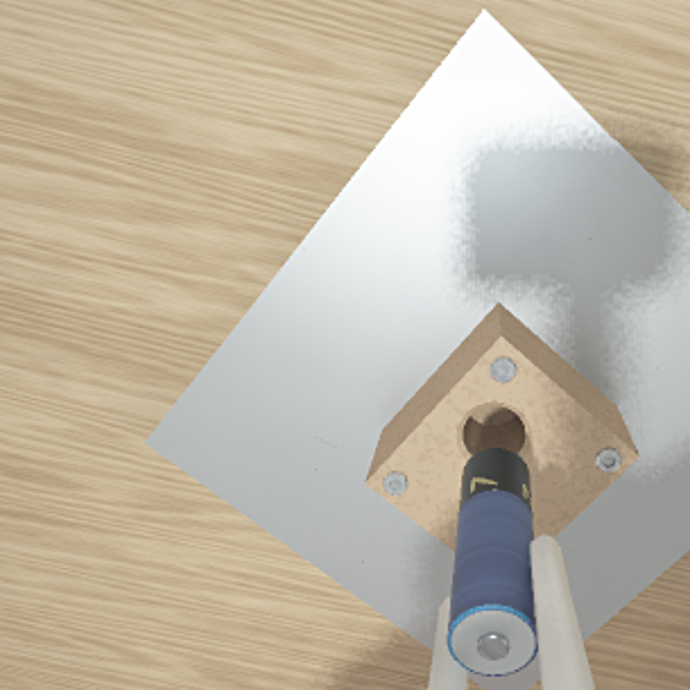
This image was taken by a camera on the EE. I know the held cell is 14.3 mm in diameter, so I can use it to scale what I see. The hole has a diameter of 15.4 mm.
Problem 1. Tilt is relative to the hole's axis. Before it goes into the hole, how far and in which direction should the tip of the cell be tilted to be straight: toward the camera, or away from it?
5° away from the camera
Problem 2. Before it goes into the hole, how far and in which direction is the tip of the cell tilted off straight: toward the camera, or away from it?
5° toward the camera
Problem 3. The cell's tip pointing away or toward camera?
toward
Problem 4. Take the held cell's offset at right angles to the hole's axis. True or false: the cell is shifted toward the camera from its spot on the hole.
True
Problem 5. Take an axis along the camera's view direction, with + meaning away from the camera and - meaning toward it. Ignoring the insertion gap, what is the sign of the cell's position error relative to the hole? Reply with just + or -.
-
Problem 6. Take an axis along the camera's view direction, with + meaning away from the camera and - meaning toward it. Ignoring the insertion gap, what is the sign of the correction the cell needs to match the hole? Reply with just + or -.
+
